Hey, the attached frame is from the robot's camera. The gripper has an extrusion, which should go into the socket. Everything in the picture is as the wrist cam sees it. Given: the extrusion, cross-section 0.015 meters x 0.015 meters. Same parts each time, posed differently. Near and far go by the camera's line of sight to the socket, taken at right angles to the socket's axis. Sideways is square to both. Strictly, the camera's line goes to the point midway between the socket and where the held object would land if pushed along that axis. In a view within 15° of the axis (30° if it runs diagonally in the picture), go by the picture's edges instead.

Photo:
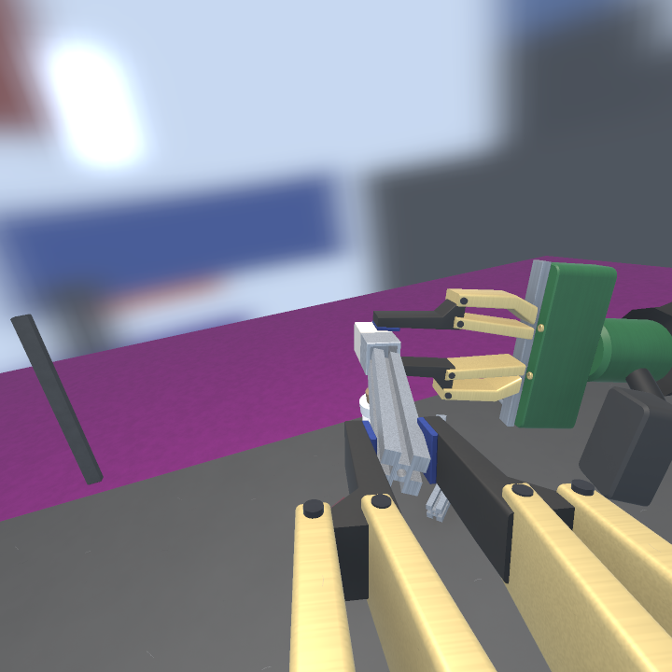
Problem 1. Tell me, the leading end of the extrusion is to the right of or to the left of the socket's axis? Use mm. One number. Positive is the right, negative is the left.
-2
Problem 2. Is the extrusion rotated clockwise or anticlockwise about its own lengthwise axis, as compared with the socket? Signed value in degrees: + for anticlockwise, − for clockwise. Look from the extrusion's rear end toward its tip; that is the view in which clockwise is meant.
-12
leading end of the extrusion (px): (383, 362)
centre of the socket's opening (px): (383, 359)
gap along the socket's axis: 8 mm

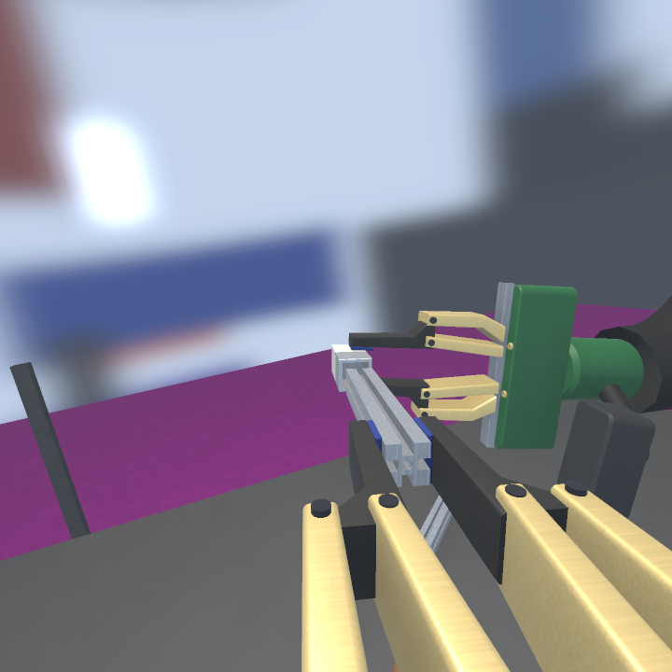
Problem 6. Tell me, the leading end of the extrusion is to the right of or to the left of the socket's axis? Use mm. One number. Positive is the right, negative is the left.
0
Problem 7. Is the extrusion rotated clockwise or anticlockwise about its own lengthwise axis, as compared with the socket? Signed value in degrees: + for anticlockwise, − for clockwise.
0
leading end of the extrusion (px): (358, 380)
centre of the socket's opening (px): (355, 375)
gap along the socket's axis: 12 mm

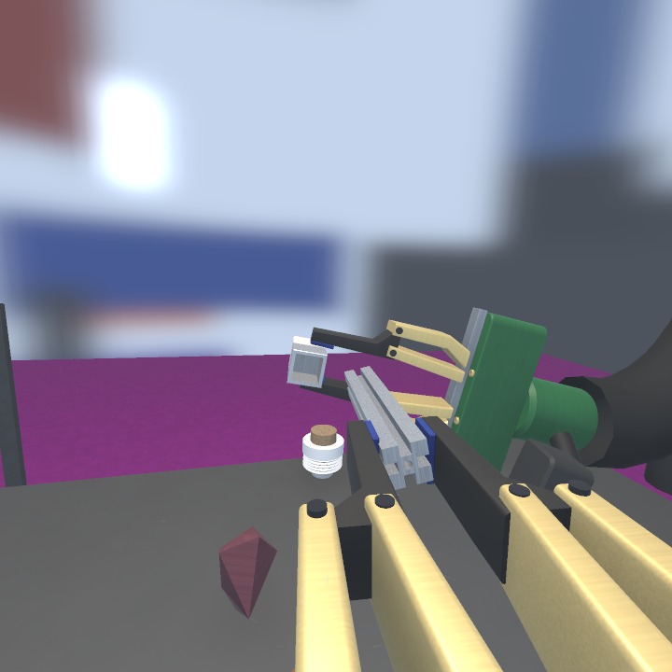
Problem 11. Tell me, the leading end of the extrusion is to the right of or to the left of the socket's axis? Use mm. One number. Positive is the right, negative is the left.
26
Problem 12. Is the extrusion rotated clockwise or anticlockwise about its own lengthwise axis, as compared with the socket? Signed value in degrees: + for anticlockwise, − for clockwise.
23
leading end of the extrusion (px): (359, 381)
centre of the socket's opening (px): (307, 369)
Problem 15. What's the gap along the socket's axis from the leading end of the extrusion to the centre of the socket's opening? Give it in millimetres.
Hard to tell from nearly end-on: probably 0 to 11 mm. A side view would help.

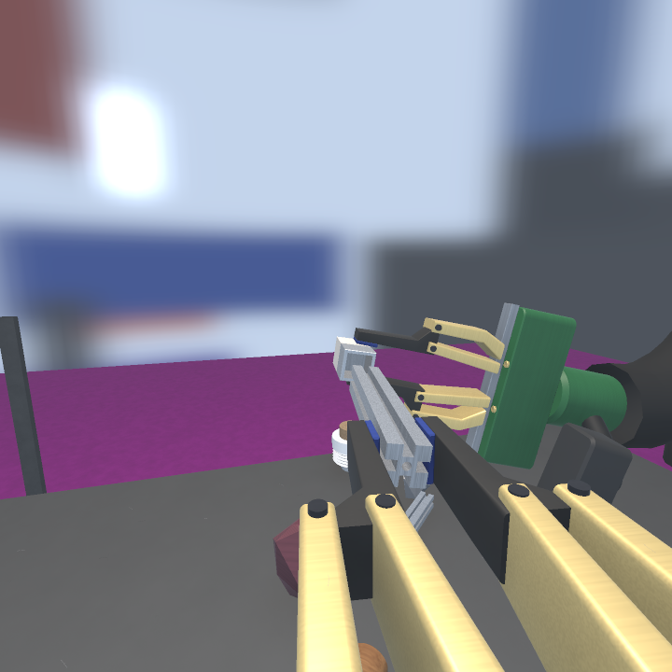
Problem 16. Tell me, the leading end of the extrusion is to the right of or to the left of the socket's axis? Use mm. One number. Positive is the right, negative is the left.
0
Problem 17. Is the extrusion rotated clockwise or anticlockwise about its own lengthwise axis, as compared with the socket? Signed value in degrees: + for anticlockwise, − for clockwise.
2
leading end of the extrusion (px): (363, 378)
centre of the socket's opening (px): (358, 366)
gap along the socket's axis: 21 mm

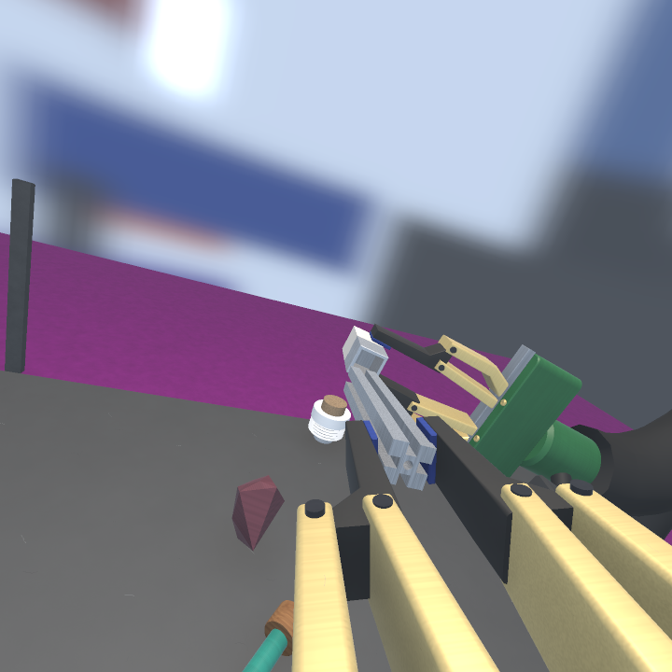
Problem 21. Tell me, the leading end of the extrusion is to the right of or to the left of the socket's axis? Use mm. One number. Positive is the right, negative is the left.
-8
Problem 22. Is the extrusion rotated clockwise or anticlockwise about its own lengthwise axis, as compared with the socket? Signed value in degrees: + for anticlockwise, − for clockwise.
9
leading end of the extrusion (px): (359, 381)
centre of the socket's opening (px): (367, 365)
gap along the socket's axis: 26 mm

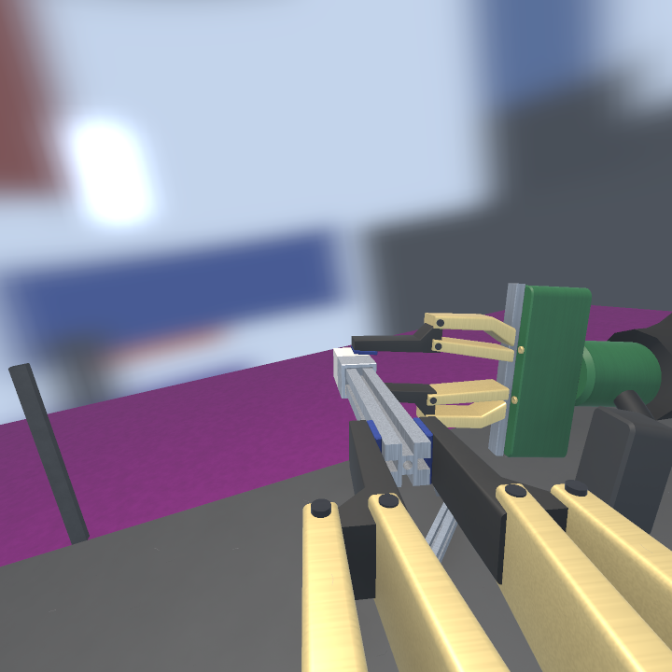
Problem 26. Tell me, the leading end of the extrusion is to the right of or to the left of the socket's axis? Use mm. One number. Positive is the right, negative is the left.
0
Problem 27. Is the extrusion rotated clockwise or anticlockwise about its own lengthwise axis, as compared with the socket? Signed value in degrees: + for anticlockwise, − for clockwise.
0
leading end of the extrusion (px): (359, 381)
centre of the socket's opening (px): (359, 381)
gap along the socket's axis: 0 mm

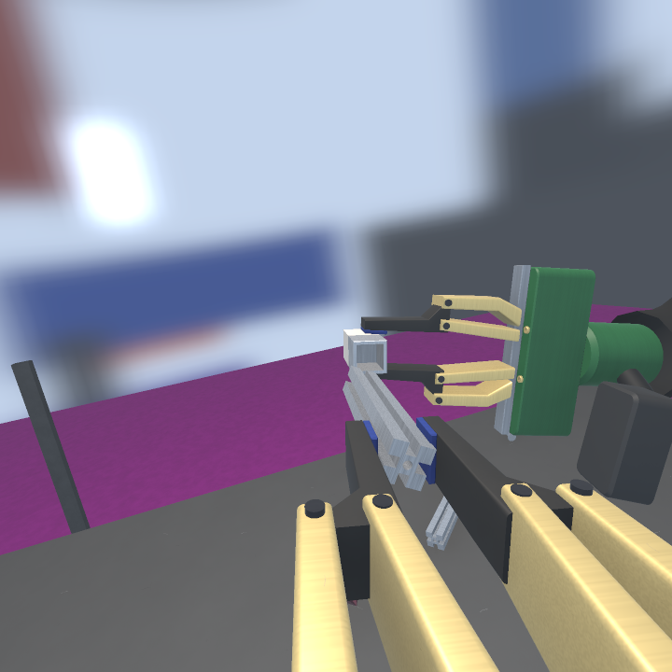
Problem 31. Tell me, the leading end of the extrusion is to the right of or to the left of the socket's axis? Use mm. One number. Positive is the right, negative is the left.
-8
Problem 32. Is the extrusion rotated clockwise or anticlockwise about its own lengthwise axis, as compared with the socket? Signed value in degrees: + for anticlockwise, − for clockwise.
-19
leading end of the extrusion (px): (358, 381)
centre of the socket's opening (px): (370, 357)
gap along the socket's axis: 8 mm

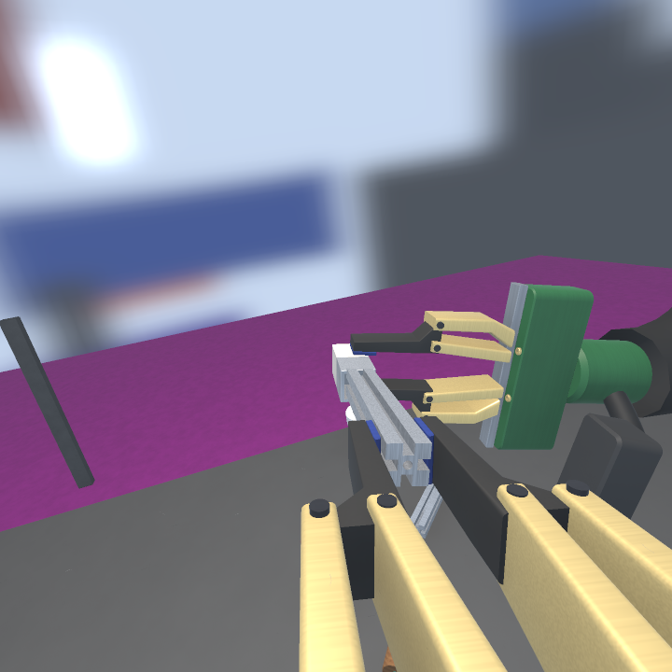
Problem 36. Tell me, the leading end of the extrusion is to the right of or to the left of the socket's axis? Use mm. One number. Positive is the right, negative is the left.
2
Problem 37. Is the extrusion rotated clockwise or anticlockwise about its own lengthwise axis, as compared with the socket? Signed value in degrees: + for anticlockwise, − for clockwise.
-3
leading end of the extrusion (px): (359, 381)
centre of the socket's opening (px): (358, 386)
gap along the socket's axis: 2 mm
